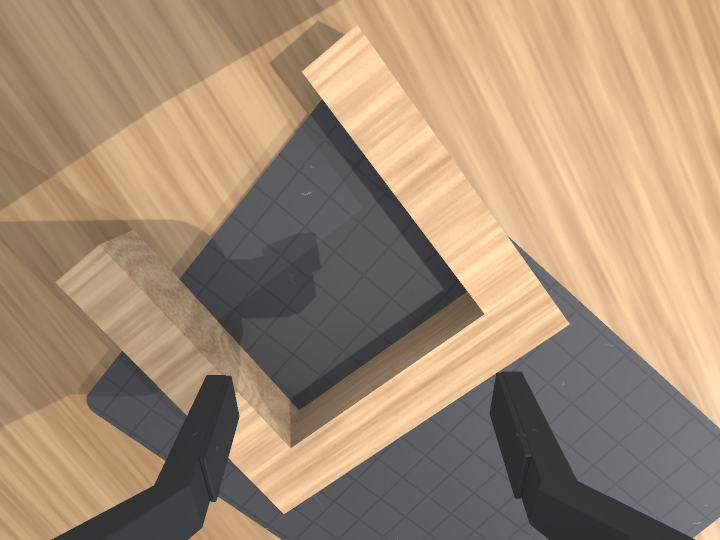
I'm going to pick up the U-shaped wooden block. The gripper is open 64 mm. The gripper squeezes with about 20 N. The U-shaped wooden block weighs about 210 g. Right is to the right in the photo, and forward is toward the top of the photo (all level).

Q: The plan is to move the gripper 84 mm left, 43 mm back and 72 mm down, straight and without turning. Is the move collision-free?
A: Yes
